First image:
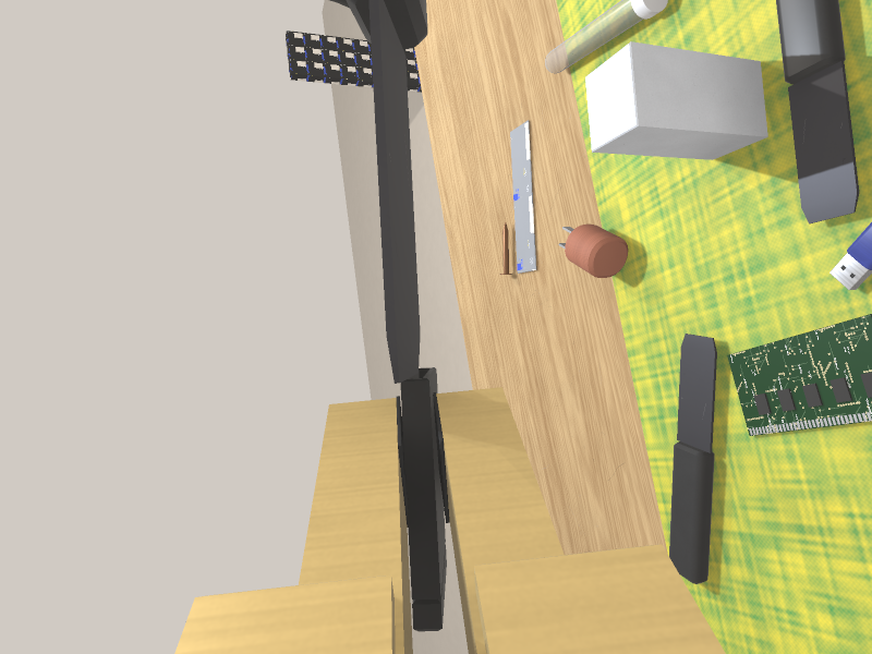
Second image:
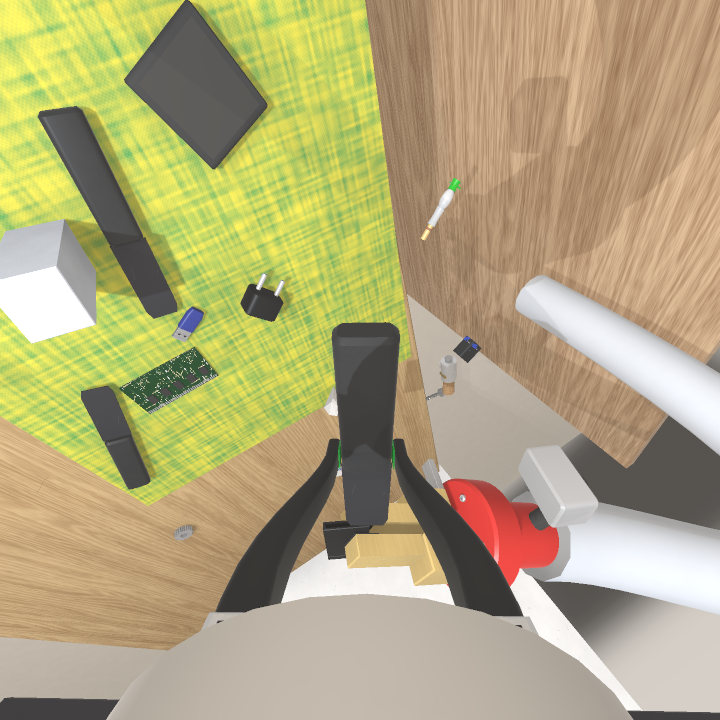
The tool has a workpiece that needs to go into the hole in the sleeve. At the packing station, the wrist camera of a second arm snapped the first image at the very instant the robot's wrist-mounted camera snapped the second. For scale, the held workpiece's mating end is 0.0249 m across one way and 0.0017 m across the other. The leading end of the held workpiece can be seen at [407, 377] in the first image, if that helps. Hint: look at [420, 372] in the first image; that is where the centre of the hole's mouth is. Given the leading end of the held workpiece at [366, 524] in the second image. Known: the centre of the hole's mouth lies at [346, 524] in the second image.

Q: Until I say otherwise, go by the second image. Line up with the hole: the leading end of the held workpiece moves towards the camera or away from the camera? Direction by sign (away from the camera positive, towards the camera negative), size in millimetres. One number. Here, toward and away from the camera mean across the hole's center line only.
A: 1

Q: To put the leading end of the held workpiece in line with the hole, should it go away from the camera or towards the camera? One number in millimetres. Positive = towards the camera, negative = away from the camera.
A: -1

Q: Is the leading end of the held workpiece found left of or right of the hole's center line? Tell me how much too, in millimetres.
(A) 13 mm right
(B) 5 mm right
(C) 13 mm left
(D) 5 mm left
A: A

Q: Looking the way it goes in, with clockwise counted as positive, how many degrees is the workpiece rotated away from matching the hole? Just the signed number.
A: +4.9

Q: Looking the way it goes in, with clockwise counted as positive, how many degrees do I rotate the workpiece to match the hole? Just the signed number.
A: -4.9
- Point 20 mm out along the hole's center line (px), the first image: [415, 276]
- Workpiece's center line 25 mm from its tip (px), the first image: [400, 243]
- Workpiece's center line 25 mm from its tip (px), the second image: [366, 504]
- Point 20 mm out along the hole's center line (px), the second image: [344, 508]
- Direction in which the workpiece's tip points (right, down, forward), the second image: [0.02, 0.74, 0.67]
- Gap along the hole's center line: 0 mm
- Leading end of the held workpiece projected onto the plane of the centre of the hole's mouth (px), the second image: [366, 524]
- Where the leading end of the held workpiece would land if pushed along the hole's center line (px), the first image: [407, 378]

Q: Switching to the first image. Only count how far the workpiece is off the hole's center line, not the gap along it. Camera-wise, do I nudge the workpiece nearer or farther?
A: farther
